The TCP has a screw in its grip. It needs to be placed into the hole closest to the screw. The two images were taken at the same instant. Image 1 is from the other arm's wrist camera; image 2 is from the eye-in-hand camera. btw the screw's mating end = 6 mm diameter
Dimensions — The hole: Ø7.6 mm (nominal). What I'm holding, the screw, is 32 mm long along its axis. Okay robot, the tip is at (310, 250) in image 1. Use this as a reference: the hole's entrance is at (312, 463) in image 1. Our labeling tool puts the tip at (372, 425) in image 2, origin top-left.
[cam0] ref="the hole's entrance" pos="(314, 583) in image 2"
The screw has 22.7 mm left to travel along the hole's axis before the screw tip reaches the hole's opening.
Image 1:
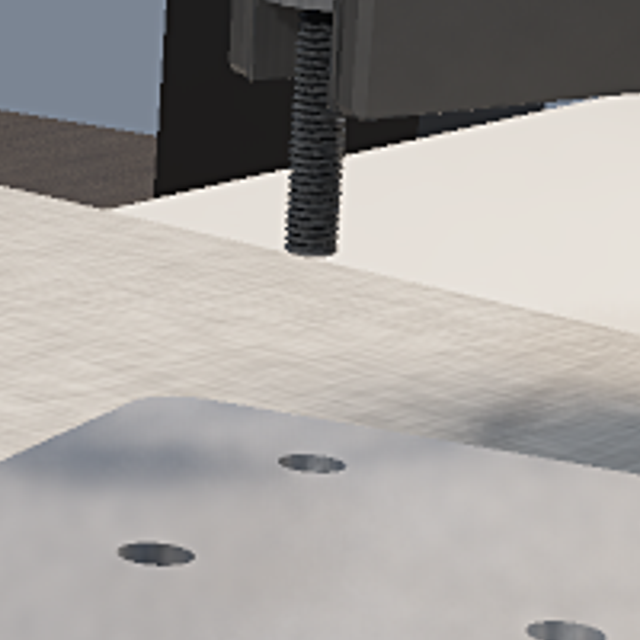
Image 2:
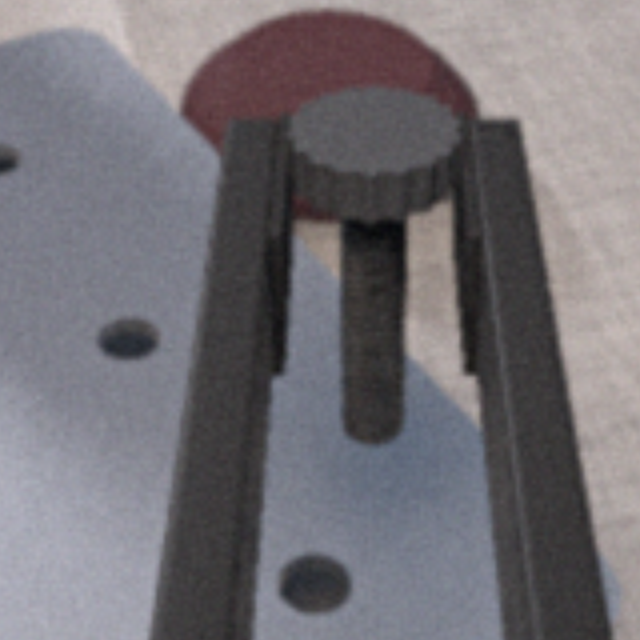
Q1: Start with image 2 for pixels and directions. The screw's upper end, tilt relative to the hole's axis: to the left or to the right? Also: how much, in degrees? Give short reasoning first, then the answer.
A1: Tip at (372, 425)
30 mm back along its center line: (374, 146)
If it were straight, that would be at (396, 159)
The difference has a component of 22.6 px to the left
At about 12.17 px/mm, that's 22.6 / 12.17 = 1.9 mm
Its upper end leans asin(1.9 / 30) = 4° that way, so its tip points to the right
Answer: 4° left
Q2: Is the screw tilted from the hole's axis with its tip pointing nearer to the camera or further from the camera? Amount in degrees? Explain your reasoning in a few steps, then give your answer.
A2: Tip at (372, 425)
30 mm back along its center line: (374, 146)
If it were straight, that would be at (396, 159)
The difference has a component of 12.6 px further from the camera
At about 6.97 px/mm, that's 12.6 / 6.97 = 1.8 mm
Its upper end leans asin(1.8 / 30) = 3° that way, so its tip points nearer to the camera
Answer: 3° nearer
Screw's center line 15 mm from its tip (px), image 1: (319, 113)
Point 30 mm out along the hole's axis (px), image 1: (335, 191)
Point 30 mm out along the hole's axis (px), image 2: (329, 359)
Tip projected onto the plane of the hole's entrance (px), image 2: (358, 590)
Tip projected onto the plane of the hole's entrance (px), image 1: (293, 453)
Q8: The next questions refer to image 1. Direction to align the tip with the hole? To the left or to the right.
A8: Right
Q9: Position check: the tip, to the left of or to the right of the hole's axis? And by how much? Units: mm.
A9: 2.1 mm left
